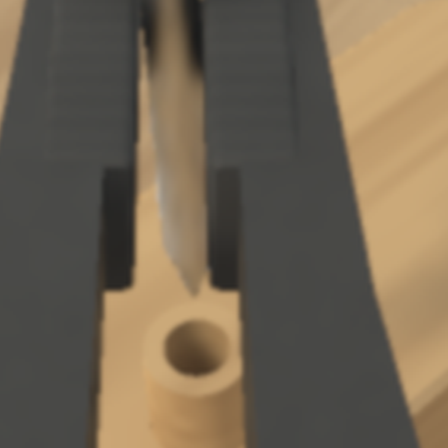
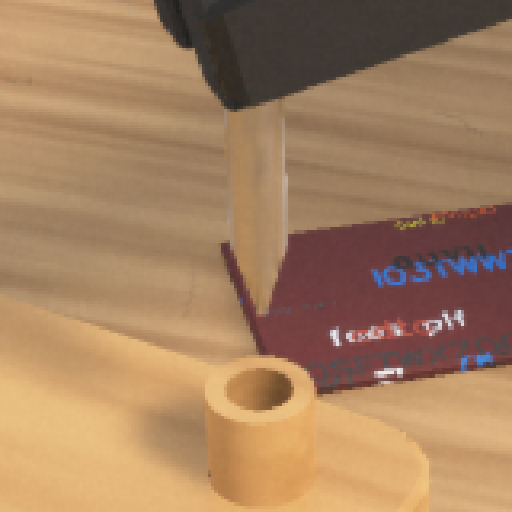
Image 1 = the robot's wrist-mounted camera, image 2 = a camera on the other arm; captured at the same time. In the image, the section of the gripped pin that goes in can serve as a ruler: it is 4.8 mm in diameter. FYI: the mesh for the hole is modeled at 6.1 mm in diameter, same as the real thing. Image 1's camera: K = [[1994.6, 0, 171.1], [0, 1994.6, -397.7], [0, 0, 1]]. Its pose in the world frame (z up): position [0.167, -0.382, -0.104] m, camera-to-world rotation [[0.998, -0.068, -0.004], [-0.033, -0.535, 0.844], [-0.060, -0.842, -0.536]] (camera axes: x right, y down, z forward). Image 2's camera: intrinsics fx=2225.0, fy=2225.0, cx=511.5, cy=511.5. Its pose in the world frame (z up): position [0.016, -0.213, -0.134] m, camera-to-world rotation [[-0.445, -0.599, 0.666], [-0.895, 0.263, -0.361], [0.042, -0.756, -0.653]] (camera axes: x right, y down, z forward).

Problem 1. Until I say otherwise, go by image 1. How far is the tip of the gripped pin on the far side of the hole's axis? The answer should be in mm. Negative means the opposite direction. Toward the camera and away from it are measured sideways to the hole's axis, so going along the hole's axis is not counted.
-0.6
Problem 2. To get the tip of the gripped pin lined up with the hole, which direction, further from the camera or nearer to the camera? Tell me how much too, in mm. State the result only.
further, 0.6 mm
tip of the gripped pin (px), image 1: [194, 294]
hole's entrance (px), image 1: [196, 347]
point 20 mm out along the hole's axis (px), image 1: [184, 194]
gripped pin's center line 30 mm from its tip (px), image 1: [173, 44]
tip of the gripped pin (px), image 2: [261, 313]
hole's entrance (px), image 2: [259, 389]
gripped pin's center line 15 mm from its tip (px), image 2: [256, 163]
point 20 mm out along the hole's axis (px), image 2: [251, 197]
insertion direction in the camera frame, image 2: [-0.04, 0.76, 0.65]
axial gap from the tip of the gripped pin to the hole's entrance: 8.0 mm
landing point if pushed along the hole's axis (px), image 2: [264, 386]
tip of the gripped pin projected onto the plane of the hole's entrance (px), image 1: [199, 353]
